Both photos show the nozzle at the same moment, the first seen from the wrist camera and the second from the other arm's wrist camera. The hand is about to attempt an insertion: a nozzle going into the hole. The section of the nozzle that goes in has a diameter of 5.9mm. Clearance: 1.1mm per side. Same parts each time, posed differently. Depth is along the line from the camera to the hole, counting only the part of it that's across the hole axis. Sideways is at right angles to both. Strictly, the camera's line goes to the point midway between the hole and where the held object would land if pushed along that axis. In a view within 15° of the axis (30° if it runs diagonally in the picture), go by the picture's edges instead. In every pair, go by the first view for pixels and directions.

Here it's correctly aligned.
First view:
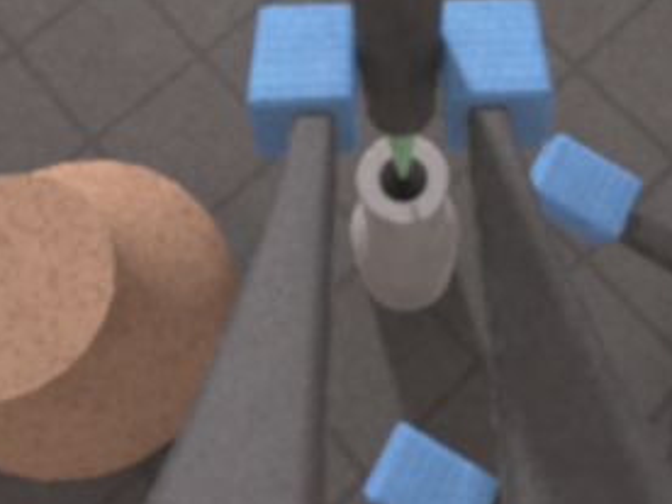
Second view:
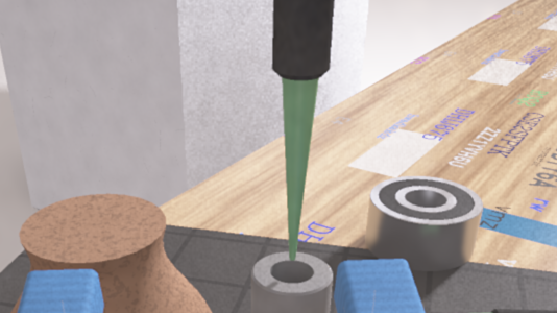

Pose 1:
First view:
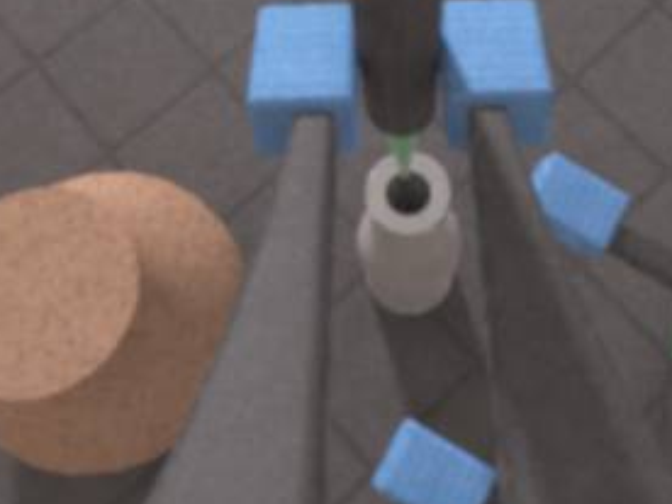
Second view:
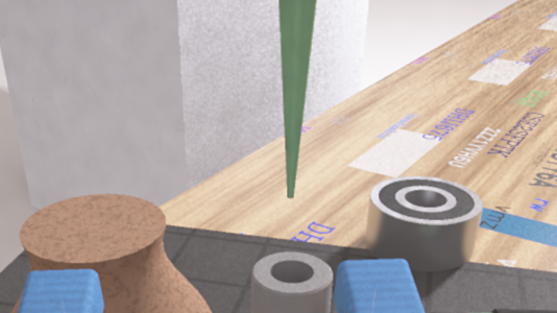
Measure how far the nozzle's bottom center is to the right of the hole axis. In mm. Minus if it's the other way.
-1
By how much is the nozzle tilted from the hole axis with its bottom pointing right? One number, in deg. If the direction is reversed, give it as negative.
0
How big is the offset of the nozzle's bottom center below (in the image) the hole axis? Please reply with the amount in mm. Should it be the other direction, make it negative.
1
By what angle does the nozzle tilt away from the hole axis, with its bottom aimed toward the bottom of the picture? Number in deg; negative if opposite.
0
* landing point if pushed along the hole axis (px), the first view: (405, 196)
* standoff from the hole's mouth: 15 mm

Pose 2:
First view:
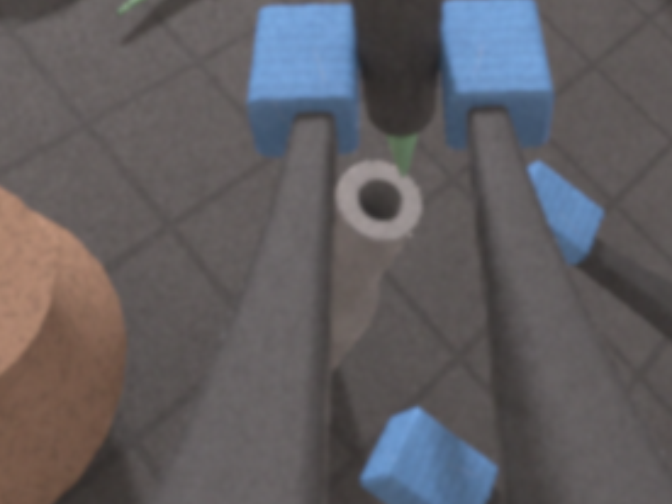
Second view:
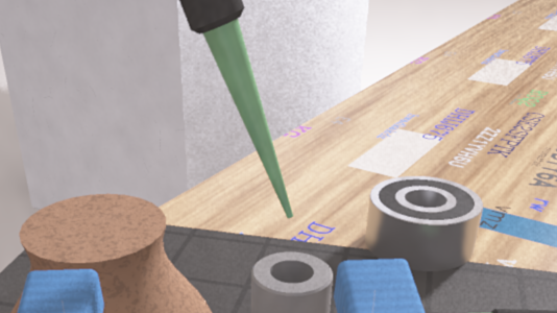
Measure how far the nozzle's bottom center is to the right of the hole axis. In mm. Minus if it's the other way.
1
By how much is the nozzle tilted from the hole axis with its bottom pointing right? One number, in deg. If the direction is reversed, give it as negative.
8
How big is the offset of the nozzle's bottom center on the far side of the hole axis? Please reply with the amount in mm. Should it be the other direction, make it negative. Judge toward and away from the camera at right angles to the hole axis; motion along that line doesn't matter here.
-1
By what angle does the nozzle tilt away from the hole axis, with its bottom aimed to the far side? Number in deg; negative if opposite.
20
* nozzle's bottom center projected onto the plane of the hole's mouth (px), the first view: (383, 206)
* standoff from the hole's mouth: 12 mm

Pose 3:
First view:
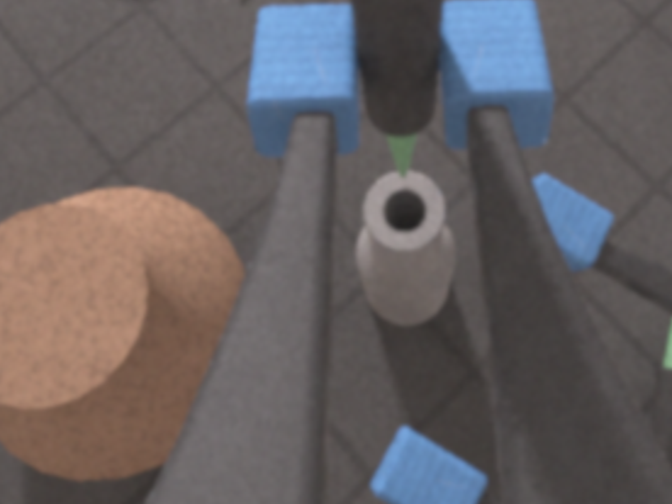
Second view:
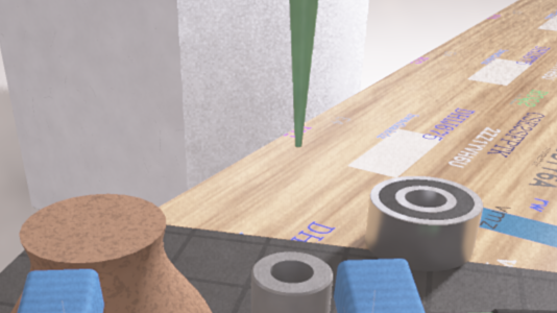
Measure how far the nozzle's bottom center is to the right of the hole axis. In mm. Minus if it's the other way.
0
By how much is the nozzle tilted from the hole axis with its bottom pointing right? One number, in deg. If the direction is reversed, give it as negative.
0
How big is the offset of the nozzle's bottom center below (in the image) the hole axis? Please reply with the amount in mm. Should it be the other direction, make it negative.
0
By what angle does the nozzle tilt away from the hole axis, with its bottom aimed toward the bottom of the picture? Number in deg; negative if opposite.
0
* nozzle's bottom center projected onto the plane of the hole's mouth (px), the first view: (404, 209)
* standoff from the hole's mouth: 24 mm

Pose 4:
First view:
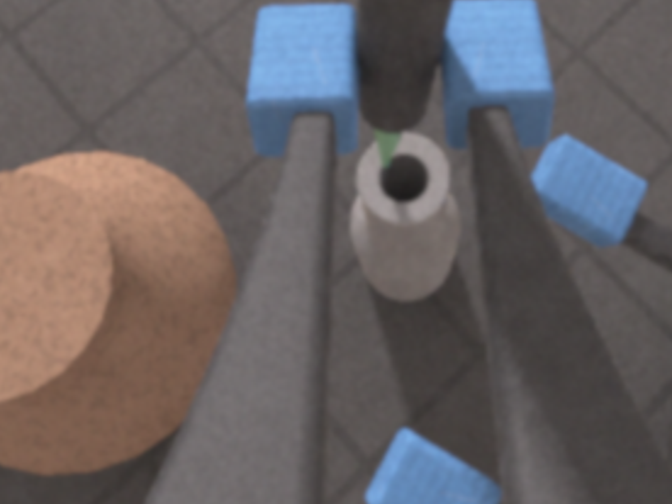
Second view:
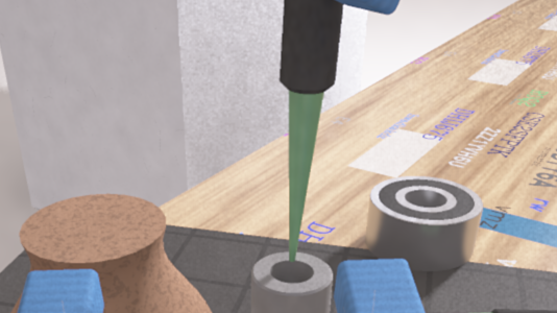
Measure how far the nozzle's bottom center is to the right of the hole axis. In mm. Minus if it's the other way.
-3
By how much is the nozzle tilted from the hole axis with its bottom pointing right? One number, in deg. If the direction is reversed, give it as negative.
-3
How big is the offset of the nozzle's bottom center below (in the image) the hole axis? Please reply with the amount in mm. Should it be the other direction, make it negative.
-2
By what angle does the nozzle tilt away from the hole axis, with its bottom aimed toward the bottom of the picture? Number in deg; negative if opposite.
0
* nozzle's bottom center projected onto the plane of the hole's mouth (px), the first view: (384, 164)
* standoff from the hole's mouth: 0 mm
